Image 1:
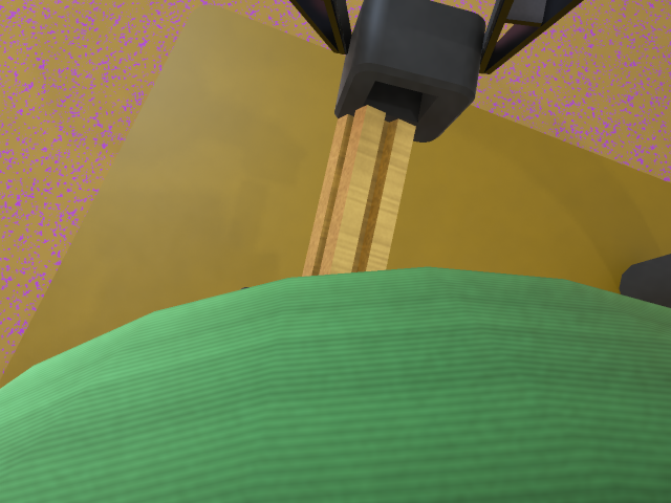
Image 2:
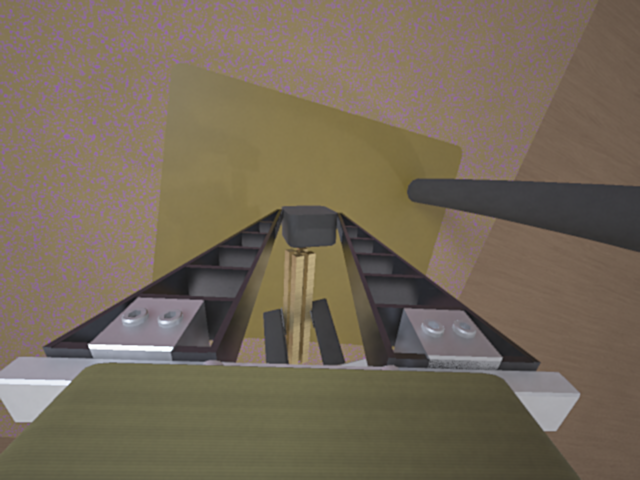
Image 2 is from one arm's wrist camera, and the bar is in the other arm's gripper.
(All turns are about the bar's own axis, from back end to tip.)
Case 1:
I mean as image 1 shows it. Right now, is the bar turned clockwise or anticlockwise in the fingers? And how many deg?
Clockwise, 26 deg
